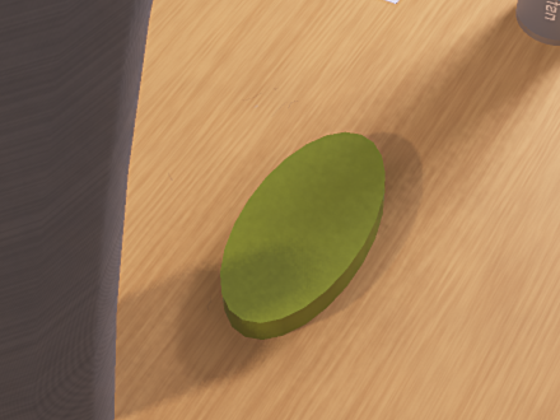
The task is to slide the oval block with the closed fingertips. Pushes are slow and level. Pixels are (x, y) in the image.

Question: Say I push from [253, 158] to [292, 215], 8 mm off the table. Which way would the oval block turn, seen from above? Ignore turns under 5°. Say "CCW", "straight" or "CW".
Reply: straight
